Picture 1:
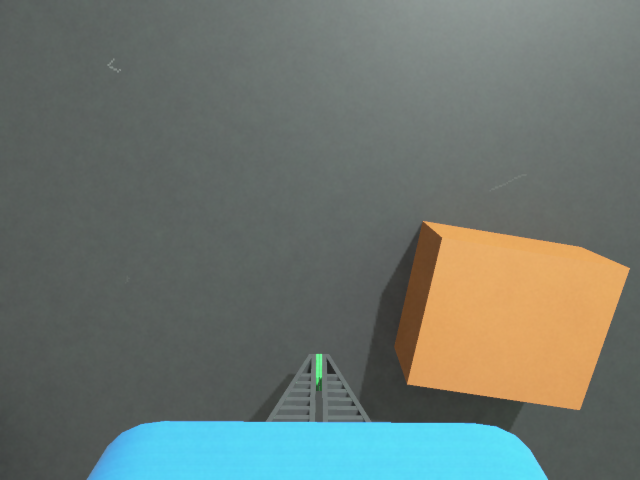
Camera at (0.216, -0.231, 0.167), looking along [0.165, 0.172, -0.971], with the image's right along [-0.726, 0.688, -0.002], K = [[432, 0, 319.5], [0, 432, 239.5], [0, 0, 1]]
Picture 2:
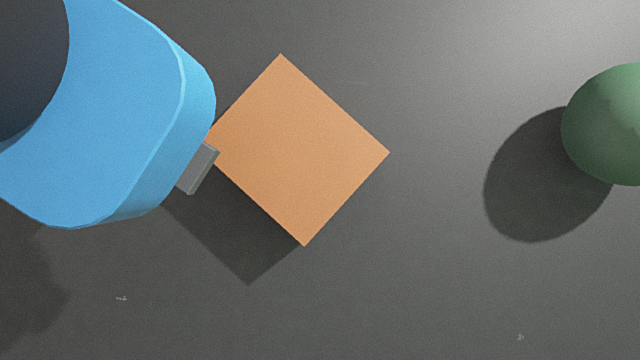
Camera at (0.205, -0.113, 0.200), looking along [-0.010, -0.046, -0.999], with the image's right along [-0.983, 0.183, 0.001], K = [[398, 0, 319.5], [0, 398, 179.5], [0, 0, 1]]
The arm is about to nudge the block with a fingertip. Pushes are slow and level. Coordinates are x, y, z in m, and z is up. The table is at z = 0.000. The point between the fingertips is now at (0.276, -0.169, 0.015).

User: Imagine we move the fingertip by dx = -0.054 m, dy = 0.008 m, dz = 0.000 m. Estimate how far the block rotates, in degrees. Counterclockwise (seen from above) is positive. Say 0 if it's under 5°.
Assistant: -15
